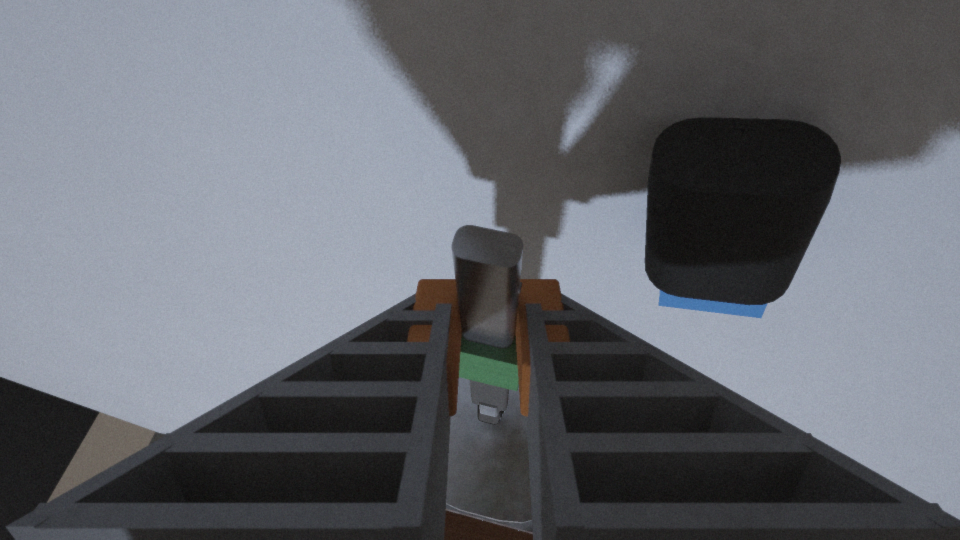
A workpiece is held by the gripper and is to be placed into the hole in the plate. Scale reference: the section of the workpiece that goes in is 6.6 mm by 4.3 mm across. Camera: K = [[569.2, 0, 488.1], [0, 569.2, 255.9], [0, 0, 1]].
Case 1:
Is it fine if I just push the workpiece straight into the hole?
Yes. It's lined up and straight, so push it straight in.

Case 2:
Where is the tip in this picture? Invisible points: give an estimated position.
(489, 407)

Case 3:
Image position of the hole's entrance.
(489, 413)

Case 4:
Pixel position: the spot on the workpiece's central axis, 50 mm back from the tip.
(488, 334)

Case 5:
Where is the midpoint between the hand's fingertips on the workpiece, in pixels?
(488, 303)

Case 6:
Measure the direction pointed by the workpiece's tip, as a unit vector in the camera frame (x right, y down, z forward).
[0.01, 0.50, 0.87]

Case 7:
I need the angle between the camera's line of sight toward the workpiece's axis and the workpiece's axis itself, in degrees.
15°

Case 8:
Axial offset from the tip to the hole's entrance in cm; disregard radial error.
Unclear when looking along the axis: roughly 0.00 to 1.20 cm. A look from the side would help.

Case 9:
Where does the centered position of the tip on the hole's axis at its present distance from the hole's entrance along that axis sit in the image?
(489, 406)

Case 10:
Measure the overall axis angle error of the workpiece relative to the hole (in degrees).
0°

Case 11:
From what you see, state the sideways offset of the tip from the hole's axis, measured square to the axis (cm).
0.02 cm
